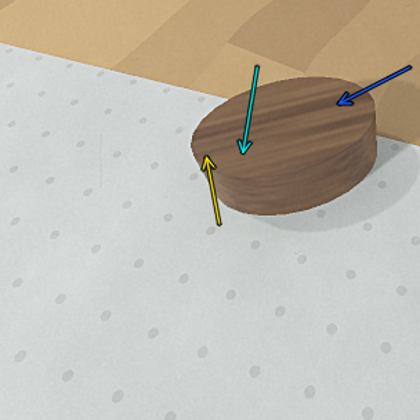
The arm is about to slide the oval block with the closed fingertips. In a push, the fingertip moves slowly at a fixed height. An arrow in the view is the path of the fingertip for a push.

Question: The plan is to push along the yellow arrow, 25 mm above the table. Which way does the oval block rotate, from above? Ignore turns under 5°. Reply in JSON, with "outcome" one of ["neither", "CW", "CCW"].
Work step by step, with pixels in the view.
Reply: The push goes from (219, 224) to (206, 157).
In the view, it goes mostly up.
The center of mass is at (291, 144). Projected to the push's height, it's at (287, 131).
The push's line passes left of the center of mass.
Pushing up, left of the center of mass, turns it clockwise.
Answer: {"outcome": "CW"}
